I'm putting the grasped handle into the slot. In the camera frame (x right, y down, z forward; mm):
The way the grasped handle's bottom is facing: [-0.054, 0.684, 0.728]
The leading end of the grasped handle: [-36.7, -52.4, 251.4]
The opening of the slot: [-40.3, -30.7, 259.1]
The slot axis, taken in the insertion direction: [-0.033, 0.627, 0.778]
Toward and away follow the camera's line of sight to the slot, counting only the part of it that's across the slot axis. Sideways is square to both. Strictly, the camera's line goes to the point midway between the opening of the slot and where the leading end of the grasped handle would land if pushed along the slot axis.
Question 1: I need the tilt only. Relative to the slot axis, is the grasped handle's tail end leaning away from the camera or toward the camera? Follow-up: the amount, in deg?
away, 4°
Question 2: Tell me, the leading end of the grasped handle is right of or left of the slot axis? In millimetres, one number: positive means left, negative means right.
-5
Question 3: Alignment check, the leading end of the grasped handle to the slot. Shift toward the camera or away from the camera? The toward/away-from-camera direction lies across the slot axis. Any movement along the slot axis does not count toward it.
toward
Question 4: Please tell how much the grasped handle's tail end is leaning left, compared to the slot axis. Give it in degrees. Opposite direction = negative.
-2
